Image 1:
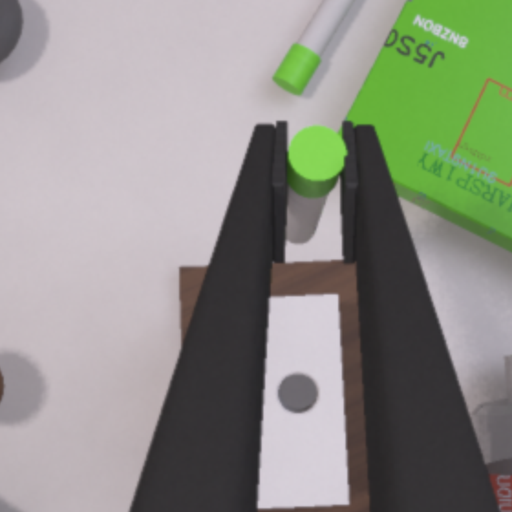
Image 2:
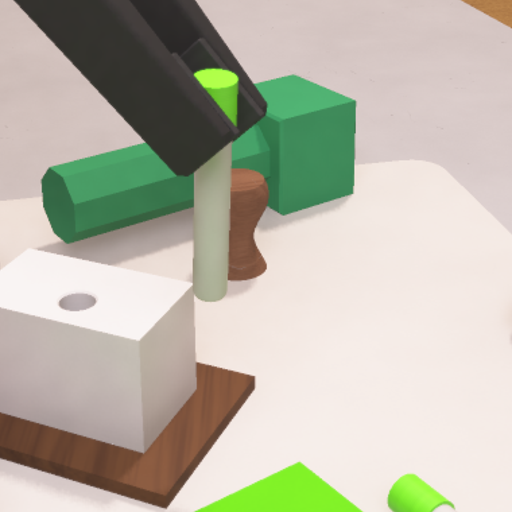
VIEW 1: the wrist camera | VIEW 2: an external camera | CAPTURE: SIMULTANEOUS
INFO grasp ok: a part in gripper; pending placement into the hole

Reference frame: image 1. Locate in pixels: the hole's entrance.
(297, 393)
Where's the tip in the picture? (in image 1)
(297, 227)
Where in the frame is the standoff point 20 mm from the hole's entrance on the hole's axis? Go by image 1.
(296, 396)
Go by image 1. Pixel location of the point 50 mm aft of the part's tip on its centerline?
(315, 161)
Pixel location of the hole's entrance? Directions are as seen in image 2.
(77, 300)
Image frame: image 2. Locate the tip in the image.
(209, 292)
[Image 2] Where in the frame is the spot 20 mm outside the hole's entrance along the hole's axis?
(72, 228)
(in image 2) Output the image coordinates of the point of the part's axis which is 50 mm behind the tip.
(214, 98)
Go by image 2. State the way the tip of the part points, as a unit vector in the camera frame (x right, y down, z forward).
[-0.01, 0.90, 0.44]
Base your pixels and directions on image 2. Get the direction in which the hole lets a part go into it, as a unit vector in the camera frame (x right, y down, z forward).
[0.03, 0.94, 0.35]
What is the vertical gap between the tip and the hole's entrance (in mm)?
11.5 mm
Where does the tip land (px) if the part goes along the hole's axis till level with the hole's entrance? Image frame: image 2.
(210, 335)
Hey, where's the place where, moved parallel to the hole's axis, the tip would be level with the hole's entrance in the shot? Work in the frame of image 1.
(298, 235)
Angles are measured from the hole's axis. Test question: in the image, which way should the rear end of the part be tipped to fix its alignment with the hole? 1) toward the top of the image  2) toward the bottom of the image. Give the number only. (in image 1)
2
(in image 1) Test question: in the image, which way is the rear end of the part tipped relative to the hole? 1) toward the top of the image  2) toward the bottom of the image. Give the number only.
1
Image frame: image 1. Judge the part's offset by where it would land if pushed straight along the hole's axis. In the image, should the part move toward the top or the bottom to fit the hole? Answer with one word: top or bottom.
bottom
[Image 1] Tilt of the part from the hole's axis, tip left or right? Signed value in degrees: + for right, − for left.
-4
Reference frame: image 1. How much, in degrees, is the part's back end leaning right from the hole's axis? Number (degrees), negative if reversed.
+4
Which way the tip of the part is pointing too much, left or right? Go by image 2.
It points too much to the left.
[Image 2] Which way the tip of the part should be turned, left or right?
It should be turned to the right.
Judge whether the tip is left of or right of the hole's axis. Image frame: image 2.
right
